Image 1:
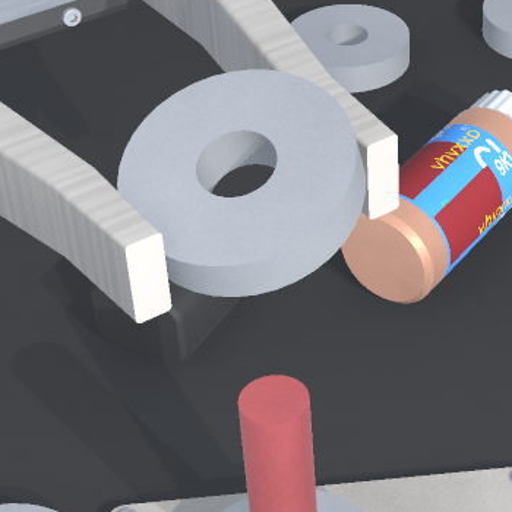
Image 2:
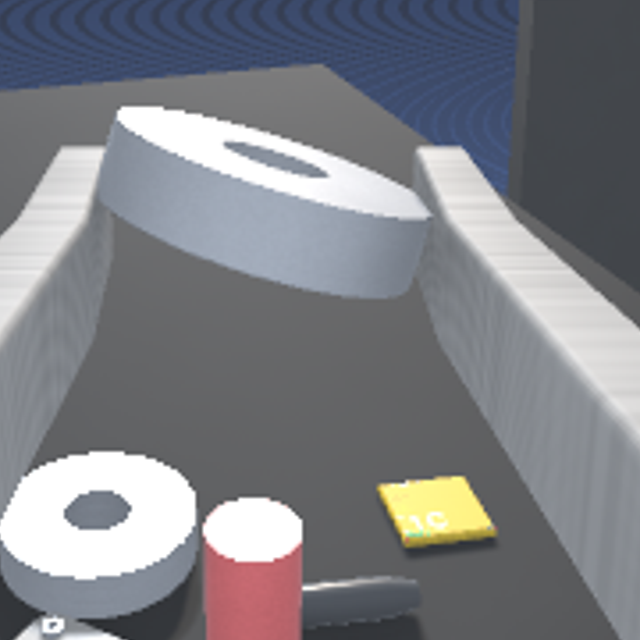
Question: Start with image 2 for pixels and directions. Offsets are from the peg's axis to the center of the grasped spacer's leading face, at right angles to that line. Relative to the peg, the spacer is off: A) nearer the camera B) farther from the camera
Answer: A
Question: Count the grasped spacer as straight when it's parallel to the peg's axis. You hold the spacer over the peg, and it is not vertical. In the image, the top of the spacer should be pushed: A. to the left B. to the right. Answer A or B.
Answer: A
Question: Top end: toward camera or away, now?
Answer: away
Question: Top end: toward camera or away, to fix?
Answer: toward
